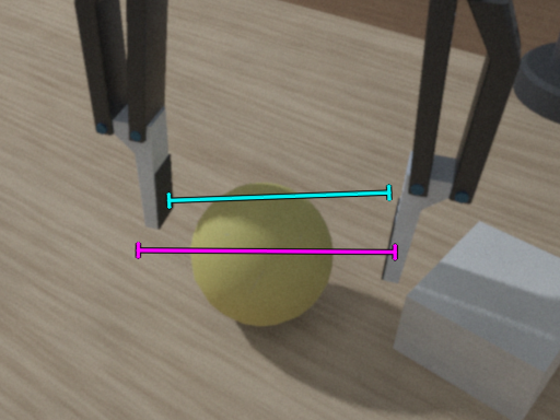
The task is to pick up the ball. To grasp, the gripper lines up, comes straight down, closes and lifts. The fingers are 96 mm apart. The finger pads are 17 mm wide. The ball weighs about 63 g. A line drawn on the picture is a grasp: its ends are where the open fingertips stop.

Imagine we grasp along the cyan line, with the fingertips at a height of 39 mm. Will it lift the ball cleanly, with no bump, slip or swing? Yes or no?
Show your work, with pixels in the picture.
Open fingertips: [169, 200] and [389, 192]
Way in: clear.
The fingers overlap it by 14 mm from their tips.
They meet a corner or a slope.
That's too steep for friction to hold.
Answer: No
